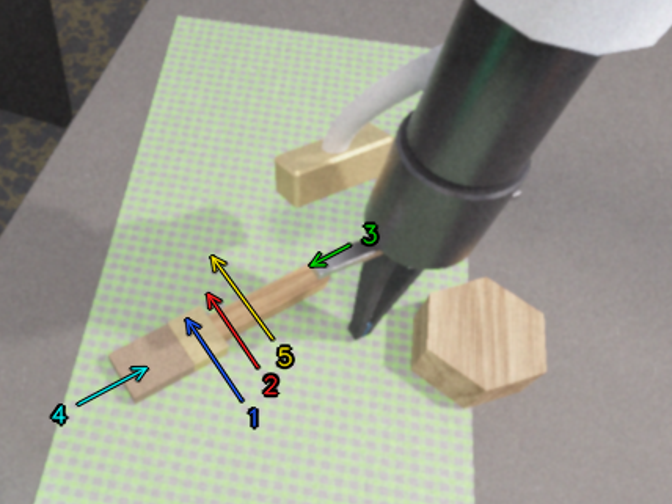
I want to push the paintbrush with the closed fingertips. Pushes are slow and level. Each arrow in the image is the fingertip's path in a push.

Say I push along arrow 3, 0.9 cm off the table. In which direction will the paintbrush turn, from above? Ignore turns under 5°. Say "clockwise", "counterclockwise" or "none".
none
